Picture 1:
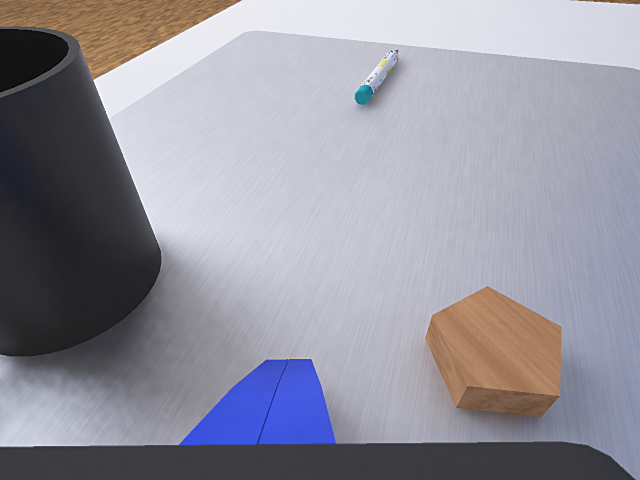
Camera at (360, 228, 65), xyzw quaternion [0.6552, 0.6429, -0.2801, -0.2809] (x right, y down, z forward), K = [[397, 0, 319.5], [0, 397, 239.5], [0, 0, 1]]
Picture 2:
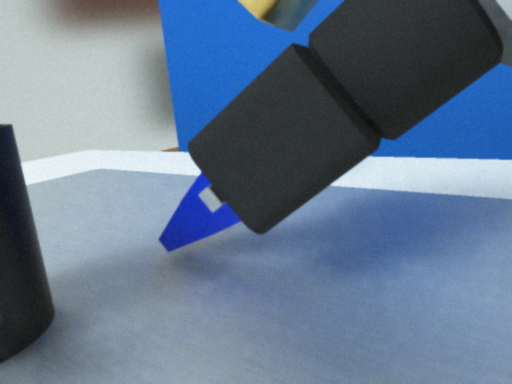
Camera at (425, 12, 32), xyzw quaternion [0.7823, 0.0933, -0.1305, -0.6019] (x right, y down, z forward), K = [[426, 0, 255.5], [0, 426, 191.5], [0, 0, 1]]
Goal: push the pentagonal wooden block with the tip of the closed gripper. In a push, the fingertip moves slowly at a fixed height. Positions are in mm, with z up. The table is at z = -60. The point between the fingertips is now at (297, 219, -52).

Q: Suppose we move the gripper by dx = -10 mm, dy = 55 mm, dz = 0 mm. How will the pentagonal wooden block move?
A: It slides, and turns clockwise by about 5° (seen from above).

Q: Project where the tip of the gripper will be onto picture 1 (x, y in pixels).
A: (454, 340)

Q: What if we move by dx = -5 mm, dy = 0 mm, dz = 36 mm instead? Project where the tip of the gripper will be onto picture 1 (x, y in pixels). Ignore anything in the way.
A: (282, 285)

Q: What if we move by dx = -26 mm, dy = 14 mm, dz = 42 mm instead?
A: (331, 217)
